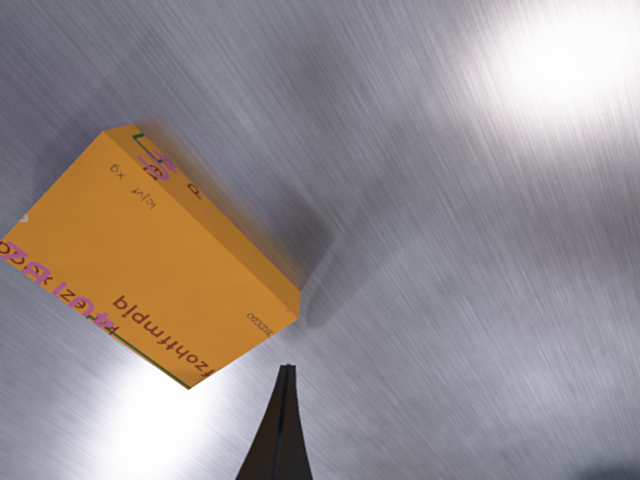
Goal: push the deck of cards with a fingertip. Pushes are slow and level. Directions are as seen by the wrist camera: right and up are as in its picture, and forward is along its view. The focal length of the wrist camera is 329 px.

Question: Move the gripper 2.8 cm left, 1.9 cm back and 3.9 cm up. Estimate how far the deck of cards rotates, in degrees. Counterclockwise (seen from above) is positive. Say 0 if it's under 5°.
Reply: 14

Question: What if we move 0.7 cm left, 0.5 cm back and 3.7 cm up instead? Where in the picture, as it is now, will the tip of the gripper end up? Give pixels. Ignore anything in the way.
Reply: (270, 291)

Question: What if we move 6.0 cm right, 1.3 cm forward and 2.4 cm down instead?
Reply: (413, 411)

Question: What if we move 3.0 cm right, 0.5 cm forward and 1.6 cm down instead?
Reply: (354, 403)

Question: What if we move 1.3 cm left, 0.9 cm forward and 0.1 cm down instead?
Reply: (263, 367)
